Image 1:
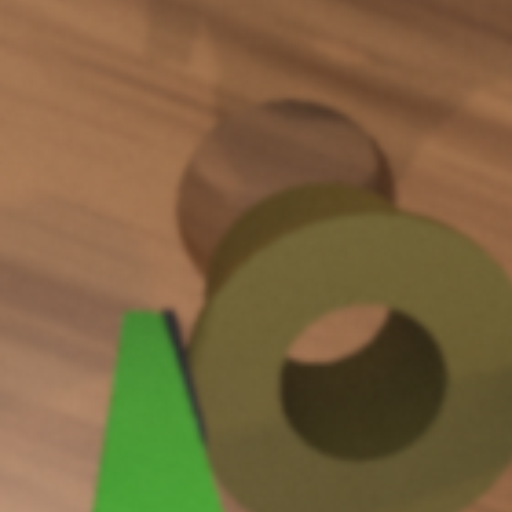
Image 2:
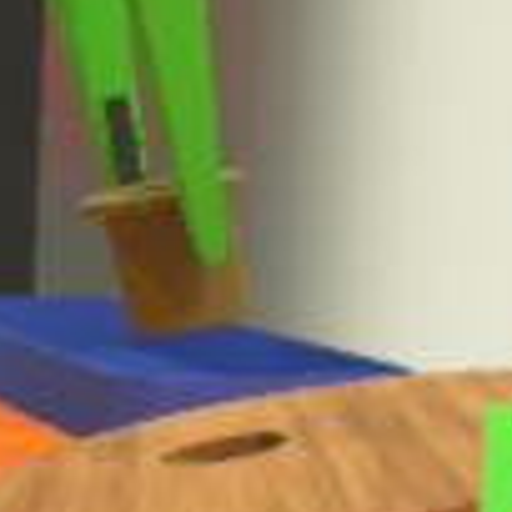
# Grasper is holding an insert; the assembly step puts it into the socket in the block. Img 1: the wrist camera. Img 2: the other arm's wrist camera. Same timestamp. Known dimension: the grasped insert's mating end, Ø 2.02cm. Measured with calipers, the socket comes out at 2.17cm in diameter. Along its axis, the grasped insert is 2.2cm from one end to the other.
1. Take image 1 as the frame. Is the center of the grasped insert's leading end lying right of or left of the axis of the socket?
Right
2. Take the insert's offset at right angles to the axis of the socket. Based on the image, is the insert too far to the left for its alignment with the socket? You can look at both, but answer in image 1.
No
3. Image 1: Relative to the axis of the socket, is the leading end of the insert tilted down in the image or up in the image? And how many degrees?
Up, 3°
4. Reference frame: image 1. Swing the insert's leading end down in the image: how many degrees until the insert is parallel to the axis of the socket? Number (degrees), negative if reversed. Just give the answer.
3
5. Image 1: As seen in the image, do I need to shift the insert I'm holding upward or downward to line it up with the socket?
upward
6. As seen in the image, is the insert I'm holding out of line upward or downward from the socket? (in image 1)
downward
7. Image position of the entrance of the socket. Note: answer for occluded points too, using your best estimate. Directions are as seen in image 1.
(285, 207)
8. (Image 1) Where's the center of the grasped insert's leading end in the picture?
(318, 293)
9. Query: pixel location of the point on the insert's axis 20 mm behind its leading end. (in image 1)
(358, 375)
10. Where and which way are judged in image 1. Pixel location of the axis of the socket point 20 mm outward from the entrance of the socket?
(307, 259)
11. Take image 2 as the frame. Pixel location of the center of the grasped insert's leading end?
(189, 319)
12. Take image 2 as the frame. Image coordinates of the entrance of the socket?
(224, 448)
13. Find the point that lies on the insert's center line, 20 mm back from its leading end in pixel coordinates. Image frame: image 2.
(164, 198)
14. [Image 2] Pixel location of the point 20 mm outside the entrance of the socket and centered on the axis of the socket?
(203, 330)
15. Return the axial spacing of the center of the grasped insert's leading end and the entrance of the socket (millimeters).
22.5 mm
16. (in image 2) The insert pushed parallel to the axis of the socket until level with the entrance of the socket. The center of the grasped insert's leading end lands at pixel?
(213, 452)
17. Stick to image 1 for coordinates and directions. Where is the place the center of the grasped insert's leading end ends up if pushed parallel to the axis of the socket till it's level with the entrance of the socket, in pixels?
(293, 231)
